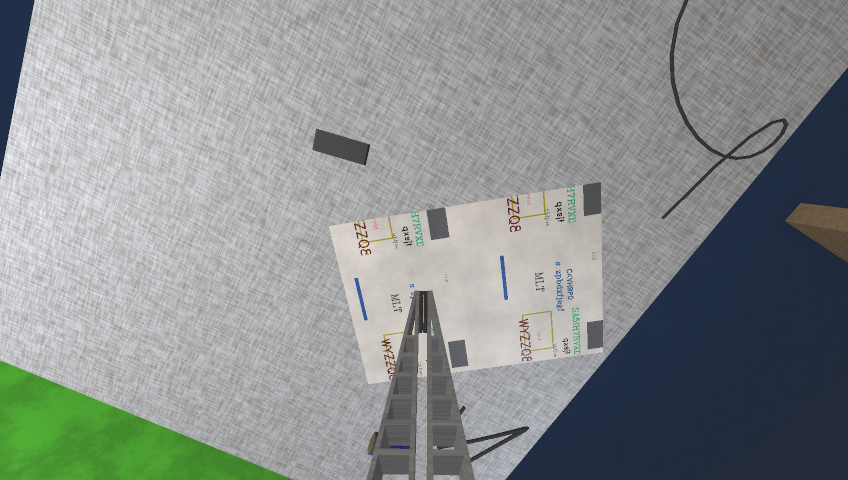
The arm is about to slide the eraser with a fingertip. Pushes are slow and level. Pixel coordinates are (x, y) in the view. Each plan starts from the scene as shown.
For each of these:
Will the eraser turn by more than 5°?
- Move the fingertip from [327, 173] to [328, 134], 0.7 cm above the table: Yes.
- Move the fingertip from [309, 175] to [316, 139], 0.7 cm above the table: Yes.
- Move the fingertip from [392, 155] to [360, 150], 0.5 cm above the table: No.
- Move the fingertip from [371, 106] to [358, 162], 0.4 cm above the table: Yes.
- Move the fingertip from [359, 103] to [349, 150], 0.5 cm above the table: Yes.
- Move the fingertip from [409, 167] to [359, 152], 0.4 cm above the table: No.
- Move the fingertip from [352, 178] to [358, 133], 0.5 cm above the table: Yes.
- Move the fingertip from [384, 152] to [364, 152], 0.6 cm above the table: No.
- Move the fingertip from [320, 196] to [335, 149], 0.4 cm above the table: Yes.
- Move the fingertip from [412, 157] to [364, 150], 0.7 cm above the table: No.
